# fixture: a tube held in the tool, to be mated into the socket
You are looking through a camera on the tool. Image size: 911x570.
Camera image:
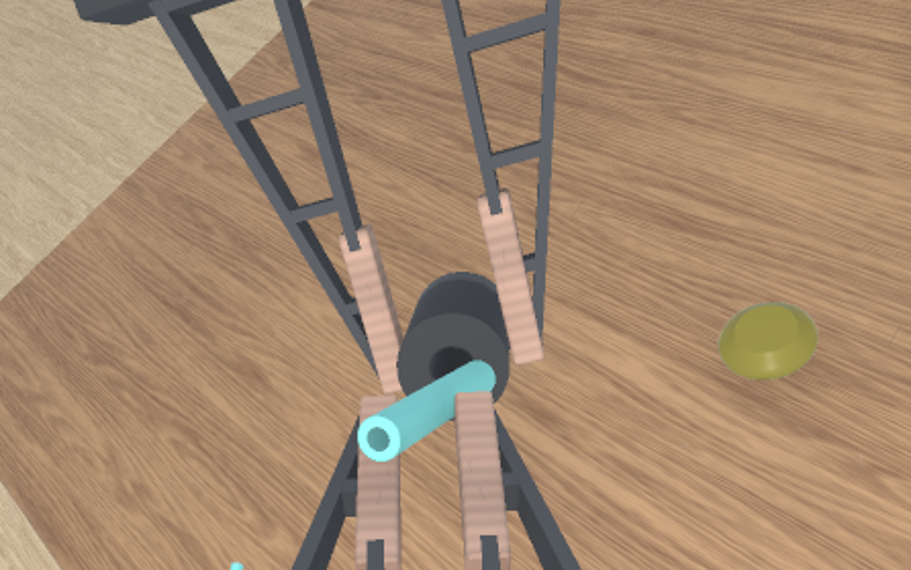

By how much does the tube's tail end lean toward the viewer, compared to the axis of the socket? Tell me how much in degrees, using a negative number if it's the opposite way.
6
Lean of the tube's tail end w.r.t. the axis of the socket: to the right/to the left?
left
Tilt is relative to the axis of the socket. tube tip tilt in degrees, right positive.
17
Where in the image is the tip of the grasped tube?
[478, 378]
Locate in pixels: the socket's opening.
[452, 368]
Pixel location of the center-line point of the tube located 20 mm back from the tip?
[442, 400]
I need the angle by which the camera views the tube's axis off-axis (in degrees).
22°
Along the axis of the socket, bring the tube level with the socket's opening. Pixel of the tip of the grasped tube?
[479, 370]
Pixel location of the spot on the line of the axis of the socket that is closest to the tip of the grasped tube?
[451, 376]
